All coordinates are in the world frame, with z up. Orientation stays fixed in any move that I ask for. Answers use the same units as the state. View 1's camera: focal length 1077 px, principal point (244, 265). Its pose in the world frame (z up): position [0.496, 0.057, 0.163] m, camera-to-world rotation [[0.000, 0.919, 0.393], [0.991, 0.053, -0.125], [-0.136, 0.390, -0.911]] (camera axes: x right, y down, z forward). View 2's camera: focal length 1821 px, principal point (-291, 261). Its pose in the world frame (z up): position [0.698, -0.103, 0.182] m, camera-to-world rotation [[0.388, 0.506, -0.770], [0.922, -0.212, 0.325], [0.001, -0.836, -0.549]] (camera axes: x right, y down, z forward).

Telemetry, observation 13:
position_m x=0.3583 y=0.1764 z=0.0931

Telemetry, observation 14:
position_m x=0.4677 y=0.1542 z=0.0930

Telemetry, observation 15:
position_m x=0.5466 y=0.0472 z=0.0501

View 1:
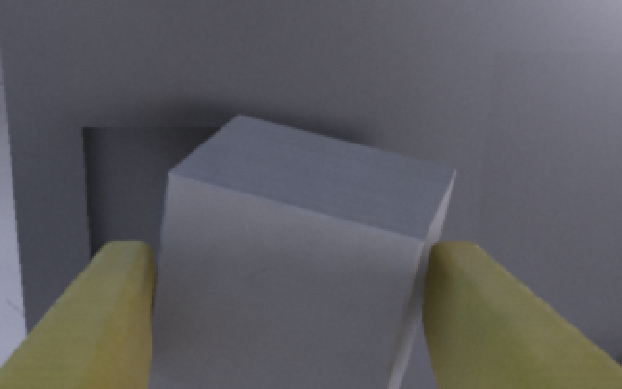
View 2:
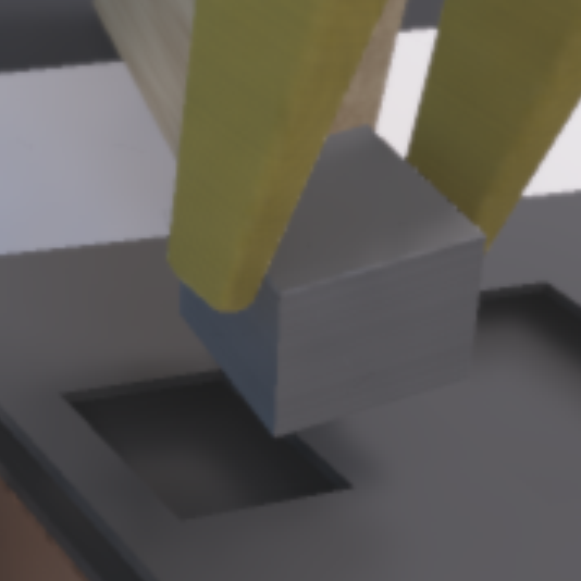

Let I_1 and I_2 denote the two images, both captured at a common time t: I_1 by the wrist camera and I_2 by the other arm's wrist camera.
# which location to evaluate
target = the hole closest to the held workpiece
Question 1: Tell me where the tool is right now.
x=0.5466 y=0.0472 z=0.0501
